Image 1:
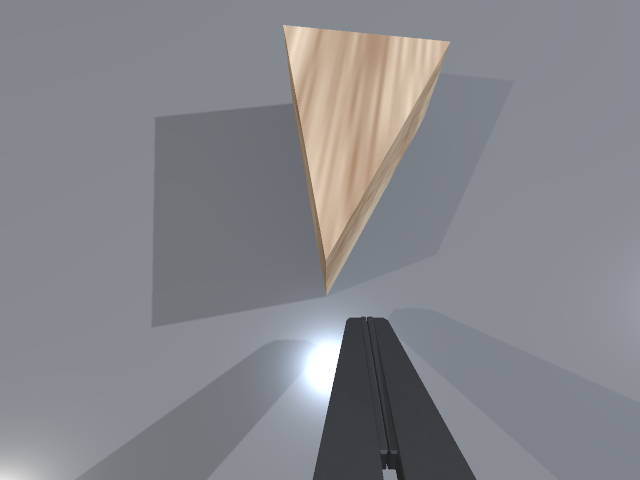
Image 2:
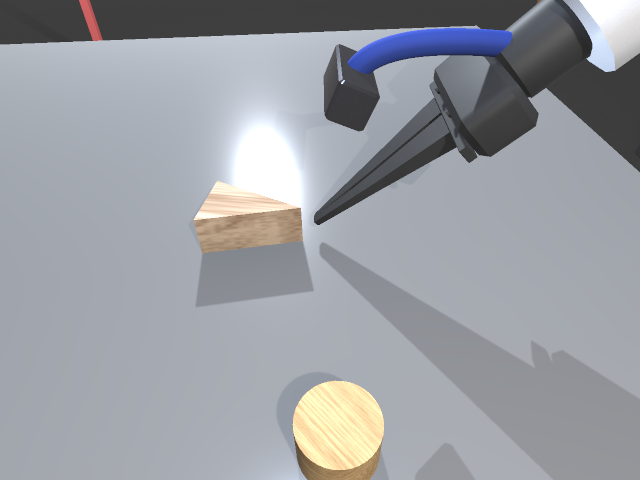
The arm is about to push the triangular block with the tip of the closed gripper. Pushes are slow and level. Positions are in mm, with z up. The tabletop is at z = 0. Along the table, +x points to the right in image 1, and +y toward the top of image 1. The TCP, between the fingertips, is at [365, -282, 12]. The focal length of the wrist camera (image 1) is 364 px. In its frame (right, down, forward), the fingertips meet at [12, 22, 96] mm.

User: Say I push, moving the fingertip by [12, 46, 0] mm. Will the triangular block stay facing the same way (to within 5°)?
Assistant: Yes
